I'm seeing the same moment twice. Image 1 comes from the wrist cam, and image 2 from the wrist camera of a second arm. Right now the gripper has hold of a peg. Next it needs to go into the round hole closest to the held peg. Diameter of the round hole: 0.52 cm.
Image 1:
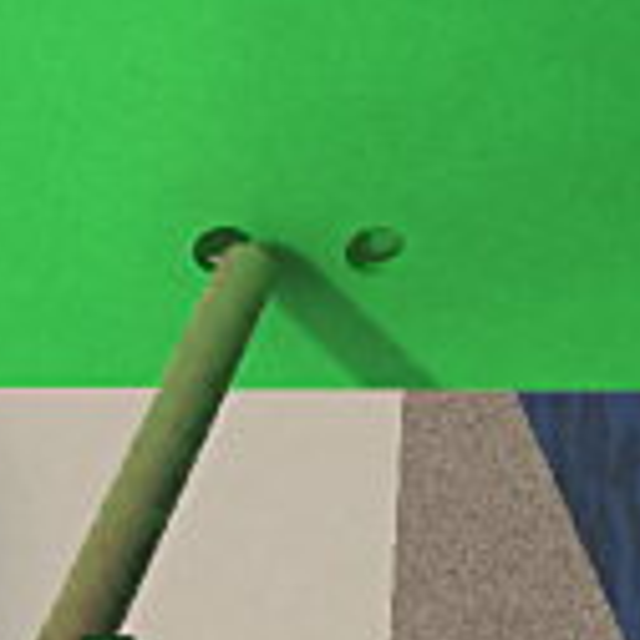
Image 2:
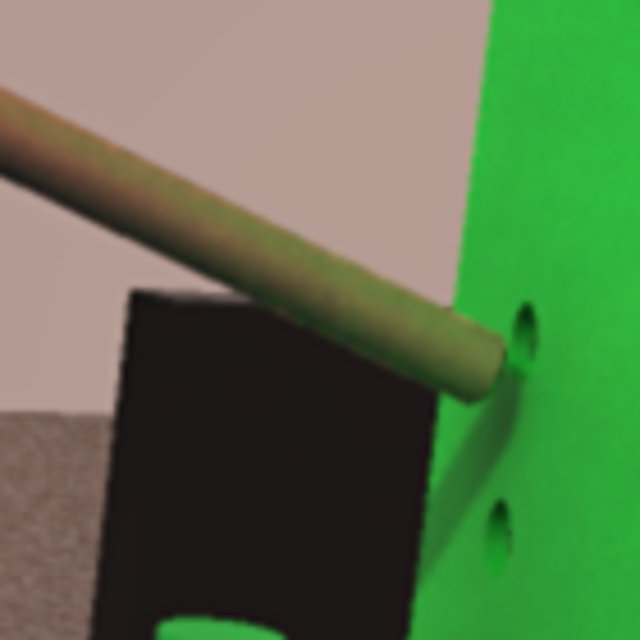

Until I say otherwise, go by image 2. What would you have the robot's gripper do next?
Swing the peg's back end 20° down in the image and 2° farther from the camera, pivoting on its tip. Shift the peg 2.2 mm up in the image. Then slide it straight in.
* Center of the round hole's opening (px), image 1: (223, 250)
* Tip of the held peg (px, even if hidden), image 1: (251, 264)
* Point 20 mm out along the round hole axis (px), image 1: (237, 418)
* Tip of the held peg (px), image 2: (490, 373)
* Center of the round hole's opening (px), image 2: (523, 342)
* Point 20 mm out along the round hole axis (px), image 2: (217, 313)
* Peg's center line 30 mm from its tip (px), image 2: (69, 166)
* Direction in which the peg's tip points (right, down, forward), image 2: [0.84, 0.41, 0.35]
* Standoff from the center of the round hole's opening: 1.9 mm
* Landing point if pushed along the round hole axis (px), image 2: (519, 376)
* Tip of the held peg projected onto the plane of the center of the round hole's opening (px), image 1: (249, 249)
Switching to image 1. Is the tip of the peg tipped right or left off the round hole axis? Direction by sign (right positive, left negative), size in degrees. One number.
20
